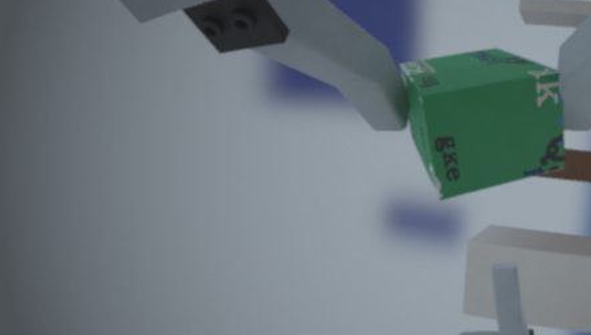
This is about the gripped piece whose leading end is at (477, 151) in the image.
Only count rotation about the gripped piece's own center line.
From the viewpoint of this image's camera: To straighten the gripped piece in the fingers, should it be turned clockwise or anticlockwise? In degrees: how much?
24 degrees clockwise
